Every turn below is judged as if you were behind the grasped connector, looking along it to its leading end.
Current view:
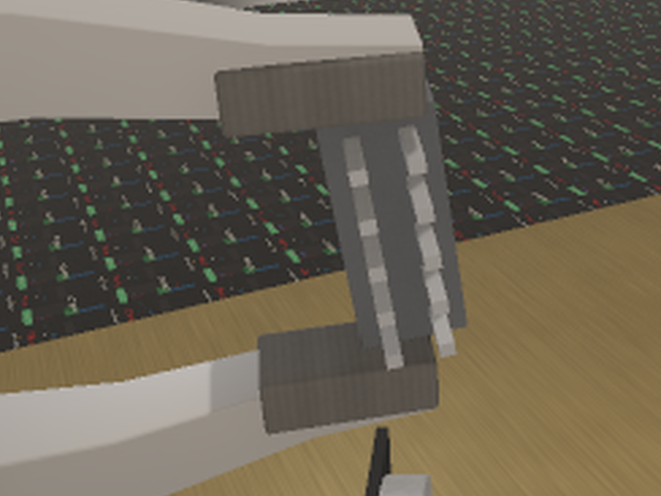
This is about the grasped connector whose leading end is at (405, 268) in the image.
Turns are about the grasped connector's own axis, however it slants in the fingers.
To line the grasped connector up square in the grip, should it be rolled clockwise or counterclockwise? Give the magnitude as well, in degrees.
Counterclockwise, 6 deg

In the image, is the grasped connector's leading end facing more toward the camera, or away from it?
Toward

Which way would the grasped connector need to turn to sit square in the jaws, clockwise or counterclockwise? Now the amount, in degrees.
Counterclockwise, 6 deg
